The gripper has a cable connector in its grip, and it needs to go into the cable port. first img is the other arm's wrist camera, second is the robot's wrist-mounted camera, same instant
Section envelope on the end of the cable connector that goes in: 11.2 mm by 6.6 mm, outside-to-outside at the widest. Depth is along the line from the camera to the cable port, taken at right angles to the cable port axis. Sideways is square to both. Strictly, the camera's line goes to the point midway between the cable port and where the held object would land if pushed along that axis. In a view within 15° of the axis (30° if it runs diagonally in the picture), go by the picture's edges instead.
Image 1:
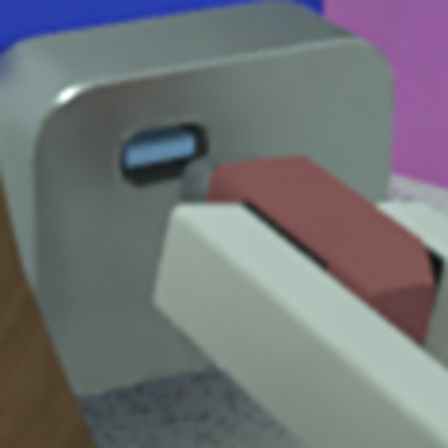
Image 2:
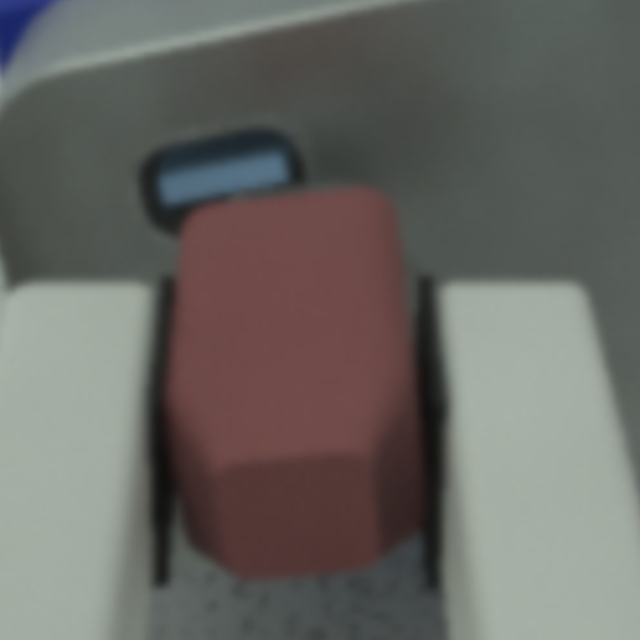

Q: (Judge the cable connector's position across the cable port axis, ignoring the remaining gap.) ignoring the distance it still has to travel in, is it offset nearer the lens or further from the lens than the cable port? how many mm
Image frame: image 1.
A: further from the lens, 5.2 mm
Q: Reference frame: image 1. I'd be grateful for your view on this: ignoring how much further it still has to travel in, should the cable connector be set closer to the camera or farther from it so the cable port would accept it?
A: closer
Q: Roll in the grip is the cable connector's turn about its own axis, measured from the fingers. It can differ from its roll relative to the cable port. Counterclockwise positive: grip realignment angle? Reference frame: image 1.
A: -7°
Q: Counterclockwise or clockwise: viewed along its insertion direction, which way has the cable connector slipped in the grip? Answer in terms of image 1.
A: It has slipped counterclockwise in the grip.
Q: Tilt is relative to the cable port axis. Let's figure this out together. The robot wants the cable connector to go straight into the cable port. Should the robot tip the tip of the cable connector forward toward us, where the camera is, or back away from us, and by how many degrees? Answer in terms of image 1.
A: Back away from us, 2 degrees.
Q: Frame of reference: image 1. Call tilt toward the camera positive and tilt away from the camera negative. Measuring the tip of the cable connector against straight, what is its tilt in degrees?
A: +2°
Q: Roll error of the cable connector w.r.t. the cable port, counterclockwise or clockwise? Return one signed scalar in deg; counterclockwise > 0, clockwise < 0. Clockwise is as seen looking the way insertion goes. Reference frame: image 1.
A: -5
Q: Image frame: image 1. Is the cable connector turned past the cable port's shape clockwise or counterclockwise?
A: clockwise
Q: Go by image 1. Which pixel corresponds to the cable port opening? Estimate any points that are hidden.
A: [164, 154]
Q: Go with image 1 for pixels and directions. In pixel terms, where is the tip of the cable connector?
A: [220, 179]
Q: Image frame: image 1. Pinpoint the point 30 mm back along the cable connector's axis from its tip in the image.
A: [358, 288]
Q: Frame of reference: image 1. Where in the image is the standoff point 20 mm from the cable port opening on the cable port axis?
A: [243, 217]
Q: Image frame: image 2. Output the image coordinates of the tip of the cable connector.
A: [296, 228]
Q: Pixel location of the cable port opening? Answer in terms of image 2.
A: [222, 183]
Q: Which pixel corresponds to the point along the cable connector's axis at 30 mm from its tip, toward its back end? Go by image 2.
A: [297, 447]
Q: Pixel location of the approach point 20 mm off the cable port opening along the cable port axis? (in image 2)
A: [204, 304]
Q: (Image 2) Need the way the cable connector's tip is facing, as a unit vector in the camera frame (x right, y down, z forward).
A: [0.02, -0.50, 0.86]
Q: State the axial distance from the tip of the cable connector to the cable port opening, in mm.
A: 5.1 mm
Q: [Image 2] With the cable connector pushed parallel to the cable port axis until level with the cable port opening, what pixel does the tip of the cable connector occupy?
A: [298, 199]
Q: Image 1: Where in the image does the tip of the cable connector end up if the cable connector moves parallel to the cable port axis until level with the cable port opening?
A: [201, 164]
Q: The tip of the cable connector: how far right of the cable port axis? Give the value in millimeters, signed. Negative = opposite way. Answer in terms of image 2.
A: +5.5
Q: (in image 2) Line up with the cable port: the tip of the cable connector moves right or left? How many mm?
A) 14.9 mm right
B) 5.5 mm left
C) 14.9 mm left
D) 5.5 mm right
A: B
